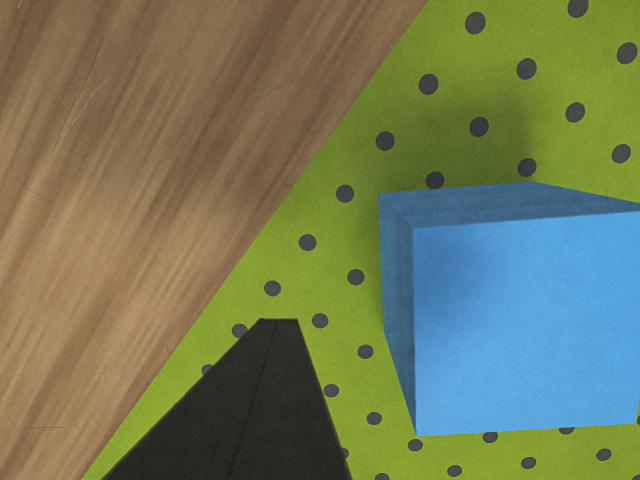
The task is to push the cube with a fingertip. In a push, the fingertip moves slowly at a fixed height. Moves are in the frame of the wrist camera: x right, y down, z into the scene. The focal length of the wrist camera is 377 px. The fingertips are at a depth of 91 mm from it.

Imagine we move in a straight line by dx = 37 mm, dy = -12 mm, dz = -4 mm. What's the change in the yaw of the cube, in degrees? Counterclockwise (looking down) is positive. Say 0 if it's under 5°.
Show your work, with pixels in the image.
The push goes from (280, 339) to (437, 292).
In the image, it goes mostly right.
The center of mass is at (483, 288). Projected to the push's height, it's at (521, 323).
The push's line passes above the center of mass.
Pushing right, above the center of mass, turns it clockwise.
Answer: -6

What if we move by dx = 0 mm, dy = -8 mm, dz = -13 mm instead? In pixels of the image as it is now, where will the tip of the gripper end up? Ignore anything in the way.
(273, 318)

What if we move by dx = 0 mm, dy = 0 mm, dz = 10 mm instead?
(284, 329)

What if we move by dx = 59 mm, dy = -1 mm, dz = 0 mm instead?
(526, 335)

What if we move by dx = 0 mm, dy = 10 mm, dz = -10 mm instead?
(275, 397)
